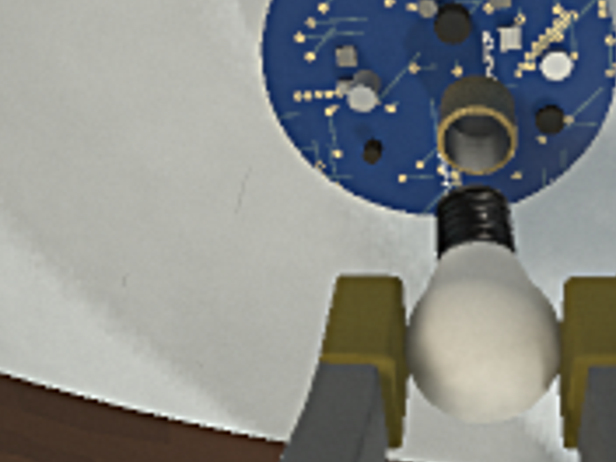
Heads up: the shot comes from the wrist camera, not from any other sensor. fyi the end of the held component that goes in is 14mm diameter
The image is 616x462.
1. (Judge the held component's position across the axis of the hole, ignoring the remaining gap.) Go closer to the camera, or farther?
Farther.
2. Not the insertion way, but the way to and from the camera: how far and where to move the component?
3.8 mm farther from the camera
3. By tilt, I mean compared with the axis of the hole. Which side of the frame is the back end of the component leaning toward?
Right
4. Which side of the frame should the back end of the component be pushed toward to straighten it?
Left
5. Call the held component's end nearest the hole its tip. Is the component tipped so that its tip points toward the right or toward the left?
Its tip points toward the left.
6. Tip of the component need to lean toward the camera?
No
